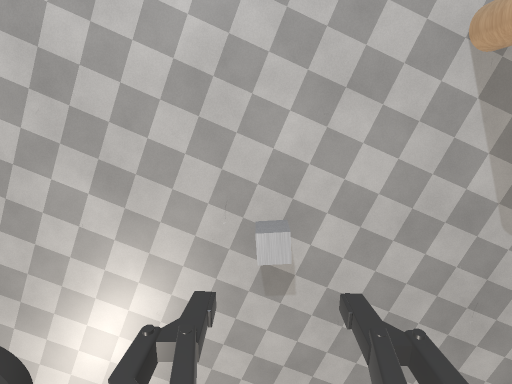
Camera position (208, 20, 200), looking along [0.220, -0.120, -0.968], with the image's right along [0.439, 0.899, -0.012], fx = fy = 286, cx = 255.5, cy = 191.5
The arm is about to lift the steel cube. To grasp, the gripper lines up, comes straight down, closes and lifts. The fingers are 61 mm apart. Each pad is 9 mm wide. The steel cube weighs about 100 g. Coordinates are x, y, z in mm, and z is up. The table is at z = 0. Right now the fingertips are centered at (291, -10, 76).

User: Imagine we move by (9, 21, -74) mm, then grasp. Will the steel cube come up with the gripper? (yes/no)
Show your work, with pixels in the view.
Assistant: Open fingertips: (261, 237) and (343, 238)
Their height above the table: 3 mm
Way in: a finger hits the steel cube at (259, 255).
Answer: no

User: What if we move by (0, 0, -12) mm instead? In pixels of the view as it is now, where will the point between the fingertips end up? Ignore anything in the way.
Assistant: (276, 286)

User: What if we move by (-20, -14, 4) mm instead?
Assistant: (234, 283)

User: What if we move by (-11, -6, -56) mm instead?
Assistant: (258, 240)

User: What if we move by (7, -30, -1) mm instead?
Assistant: (231, 330)

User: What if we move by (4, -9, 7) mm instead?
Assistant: (265, 323)

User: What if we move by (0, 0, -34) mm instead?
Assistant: (274, 265)

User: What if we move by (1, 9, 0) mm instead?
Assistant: (295, 295)
